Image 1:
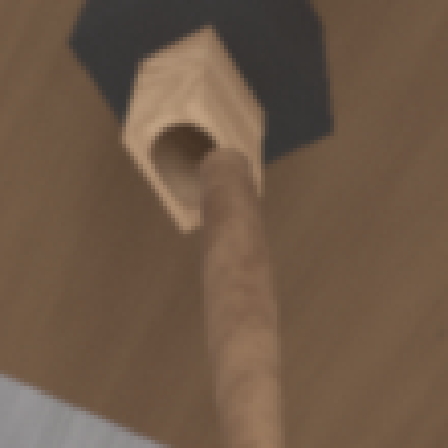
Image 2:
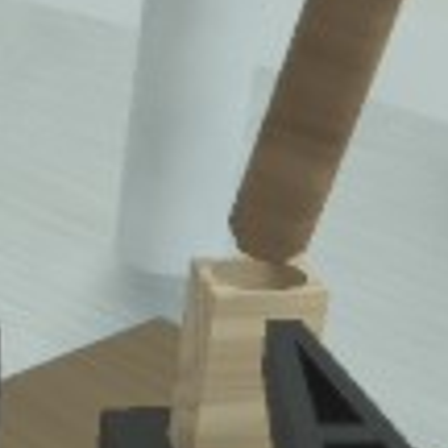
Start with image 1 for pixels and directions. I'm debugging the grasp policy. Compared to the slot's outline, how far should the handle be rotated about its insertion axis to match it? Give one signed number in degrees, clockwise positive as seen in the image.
-26.5°
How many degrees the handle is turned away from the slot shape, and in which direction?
26.5° clockwise
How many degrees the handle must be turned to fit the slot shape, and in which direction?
26.5° counterclockwise
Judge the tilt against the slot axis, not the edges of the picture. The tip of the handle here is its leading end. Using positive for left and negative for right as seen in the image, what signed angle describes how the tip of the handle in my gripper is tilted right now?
2.3°
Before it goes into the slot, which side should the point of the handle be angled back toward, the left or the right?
It should be angled back toward the right.
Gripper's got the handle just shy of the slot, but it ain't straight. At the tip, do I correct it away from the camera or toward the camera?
Toward
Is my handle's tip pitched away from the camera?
Yes.
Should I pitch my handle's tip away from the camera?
No.
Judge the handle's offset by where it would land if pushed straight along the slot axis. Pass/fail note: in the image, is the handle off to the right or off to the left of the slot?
Off to the right
